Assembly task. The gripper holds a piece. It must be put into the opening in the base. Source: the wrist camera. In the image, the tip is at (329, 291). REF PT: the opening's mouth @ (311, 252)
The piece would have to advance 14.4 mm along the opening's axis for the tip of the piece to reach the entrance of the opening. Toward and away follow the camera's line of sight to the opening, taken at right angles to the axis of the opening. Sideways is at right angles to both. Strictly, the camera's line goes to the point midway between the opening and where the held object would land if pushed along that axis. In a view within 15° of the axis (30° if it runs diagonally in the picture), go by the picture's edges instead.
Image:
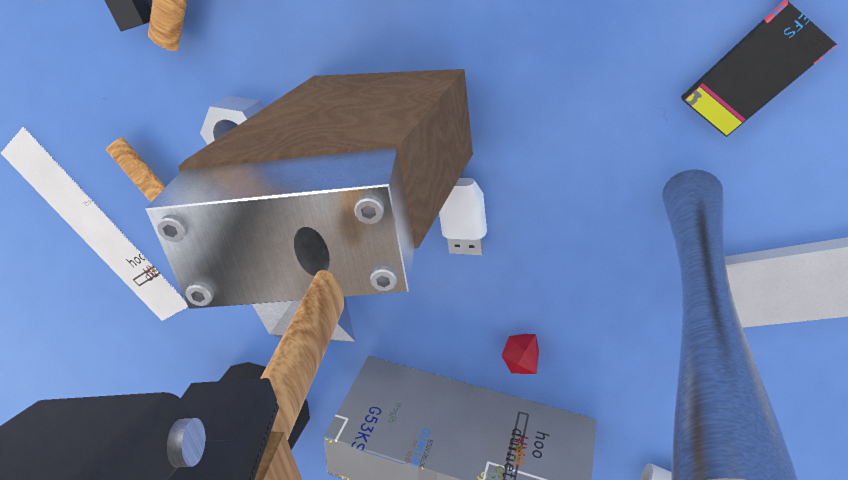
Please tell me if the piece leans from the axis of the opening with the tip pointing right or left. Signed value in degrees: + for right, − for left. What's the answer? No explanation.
5.1
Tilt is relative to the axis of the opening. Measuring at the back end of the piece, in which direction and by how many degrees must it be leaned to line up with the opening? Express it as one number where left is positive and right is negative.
-5.1°
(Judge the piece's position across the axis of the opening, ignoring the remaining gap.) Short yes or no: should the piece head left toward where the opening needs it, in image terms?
Yes
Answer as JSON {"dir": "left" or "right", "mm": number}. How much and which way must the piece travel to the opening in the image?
{"dir": "left", "mm": 7.1}
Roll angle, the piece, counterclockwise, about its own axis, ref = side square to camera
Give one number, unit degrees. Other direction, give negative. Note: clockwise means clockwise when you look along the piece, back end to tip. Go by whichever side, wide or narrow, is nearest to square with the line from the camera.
32.5
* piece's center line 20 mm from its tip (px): (300, 352)
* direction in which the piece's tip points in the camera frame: [0.14, -0.51, 0.85]
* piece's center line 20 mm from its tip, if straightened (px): (310, 353)
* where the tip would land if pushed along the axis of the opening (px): (341, 256)
